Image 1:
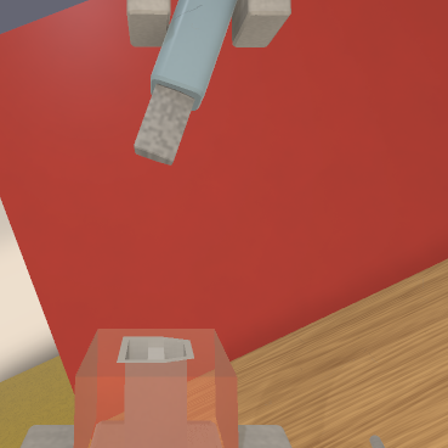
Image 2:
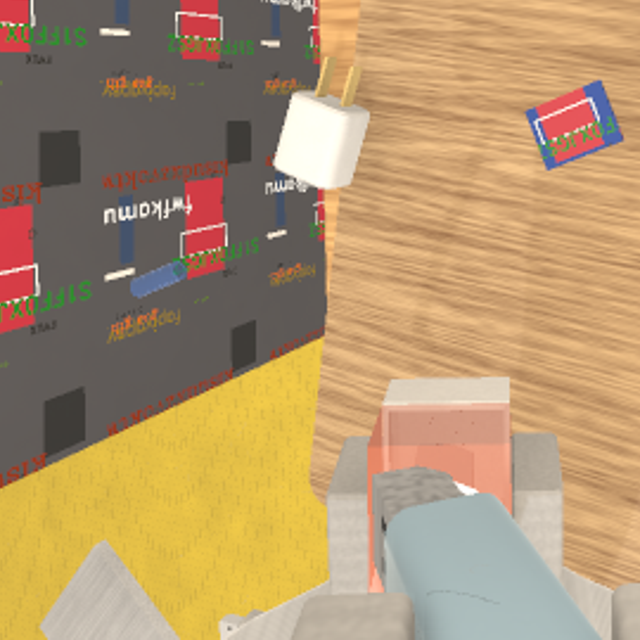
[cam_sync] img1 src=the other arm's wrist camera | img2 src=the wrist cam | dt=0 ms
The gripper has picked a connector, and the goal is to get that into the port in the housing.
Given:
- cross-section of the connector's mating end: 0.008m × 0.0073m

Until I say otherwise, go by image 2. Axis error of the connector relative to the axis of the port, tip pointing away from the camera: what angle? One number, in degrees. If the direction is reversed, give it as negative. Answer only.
5
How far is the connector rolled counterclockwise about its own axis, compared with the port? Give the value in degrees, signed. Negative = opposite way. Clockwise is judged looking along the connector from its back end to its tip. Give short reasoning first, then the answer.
Across its tip, its midline runs from (372, 517) to (448, 501)
Matched to the port, that would run from (372, 516) to (448, 501)
So it's rolled about 1° counterclockwise
Final answer: 1
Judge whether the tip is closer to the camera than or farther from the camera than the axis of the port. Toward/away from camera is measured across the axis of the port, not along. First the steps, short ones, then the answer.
Image 2: tip at (411, 509), port at (440, 519)
Image 1: tip at (153, 157), port at (156, 348)
Let g be the gap along the axis, d the offset away from image 2's camera, and s the offset to the right in image 2
s ≈ -3.3 mm
In image 2 it looks -0.5 mm out along the axis: 0.48 g + 0.88 d + 0.02 s = -0.5
In image 1 it looks 31.3 mm out along the axis: 0.95 g - 0.3 d - 0.05 s = 31.3
Solving: g = 27.8 mm, d = -15.7 mm
Final answer: Closer
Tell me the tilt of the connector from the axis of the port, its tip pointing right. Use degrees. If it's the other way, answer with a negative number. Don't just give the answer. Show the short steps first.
Tip at (411, 509)
10 mm back along its center line: (439, 564)
If it were straight, that would be at (398, 573)
The difference has a component of 39.0 px right
At about 12.16 px/mm, that's 39.0 / 12.16 = 3.2 mm
Its back end leans asin(3.2 / 10) = 19° that way, so its tip points left
Final answer: -19
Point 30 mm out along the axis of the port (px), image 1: (156, 128)
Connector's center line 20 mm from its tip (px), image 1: (188, 56)
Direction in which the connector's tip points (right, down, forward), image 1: [-0.33, 0.93, -0.14]
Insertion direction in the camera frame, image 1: [0.00, 0.99, -0.11]
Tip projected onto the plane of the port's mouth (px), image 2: (434, 393)
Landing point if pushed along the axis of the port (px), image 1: (153, 318)
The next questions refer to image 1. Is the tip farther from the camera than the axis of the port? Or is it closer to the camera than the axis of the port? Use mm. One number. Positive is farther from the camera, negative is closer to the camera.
16.0
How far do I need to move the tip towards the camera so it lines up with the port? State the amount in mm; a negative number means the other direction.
16.0
